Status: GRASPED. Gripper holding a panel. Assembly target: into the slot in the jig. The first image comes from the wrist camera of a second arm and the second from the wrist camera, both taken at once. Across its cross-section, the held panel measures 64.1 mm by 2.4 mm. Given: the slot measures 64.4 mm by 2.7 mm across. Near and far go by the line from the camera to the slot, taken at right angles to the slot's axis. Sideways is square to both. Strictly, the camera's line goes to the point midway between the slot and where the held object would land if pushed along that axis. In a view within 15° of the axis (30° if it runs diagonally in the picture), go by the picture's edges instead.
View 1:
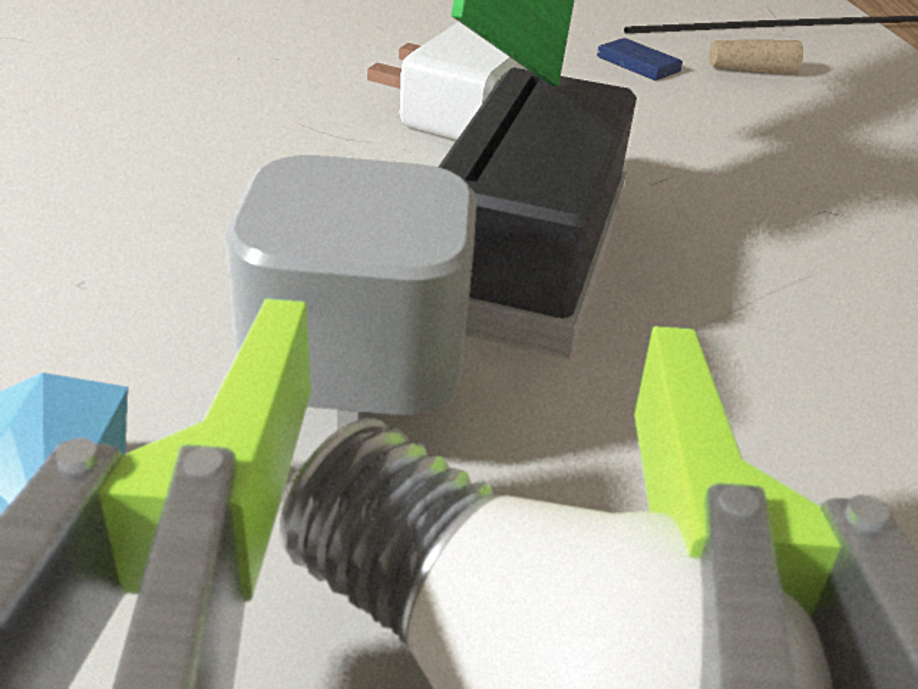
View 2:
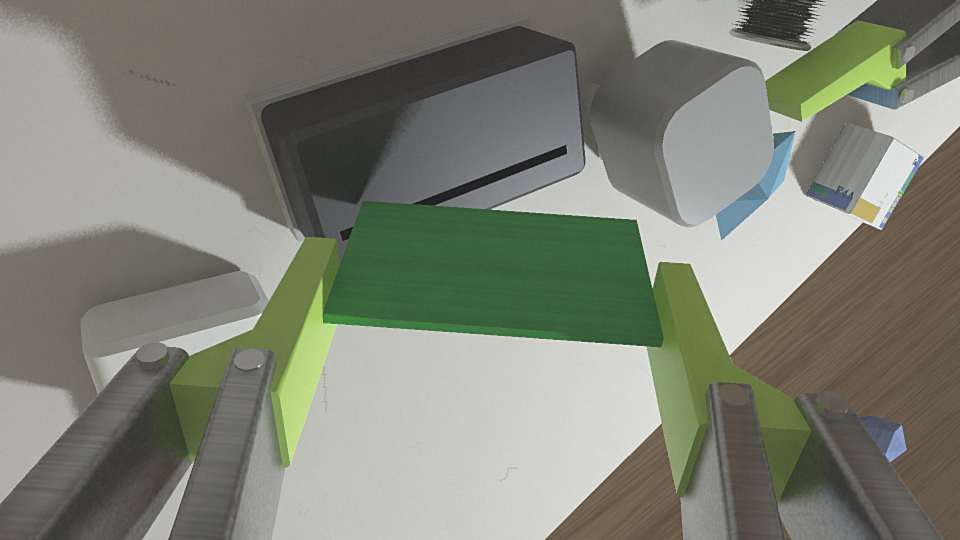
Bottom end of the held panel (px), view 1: (511, 56)
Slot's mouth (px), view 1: (506, 123)
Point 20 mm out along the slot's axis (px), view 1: (515, 42)
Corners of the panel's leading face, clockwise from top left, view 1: (451, 17), (462, 17), (558, 86), (549, 85)
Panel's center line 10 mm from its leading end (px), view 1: (519, 12)
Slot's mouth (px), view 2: (460, 190)
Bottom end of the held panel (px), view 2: (499, 214)
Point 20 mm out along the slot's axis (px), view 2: (498, 219)
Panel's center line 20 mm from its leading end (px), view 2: (496, 263)
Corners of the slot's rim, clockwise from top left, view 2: (340, 231), (566, 144), (567, 154), (343, 241)
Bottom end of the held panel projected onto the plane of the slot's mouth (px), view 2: (465, 189)
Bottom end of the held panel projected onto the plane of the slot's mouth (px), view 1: (504, 125)
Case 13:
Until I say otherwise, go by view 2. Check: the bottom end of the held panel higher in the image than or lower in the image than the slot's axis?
Higher
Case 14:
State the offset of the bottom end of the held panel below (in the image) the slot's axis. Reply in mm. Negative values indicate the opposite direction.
-1.1
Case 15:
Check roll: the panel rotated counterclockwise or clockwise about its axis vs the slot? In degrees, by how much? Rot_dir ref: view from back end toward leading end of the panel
Clockwise, 11.4°
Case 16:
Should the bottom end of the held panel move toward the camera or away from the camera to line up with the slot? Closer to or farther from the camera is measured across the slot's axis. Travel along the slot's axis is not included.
Toward
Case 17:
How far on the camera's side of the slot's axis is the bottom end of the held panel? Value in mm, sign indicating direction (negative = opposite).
-1.2
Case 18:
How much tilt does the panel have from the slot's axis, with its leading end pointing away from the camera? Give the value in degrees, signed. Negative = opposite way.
18.5
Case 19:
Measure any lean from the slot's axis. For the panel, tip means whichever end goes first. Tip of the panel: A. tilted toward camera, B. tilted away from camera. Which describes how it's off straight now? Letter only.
B
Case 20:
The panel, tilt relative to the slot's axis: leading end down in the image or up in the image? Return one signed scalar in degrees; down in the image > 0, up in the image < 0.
-26.0
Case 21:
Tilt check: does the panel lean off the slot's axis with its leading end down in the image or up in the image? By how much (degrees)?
Up, 26.0°
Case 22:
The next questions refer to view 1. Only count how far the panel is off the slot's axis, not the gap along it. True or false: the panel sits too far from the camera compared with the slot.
False
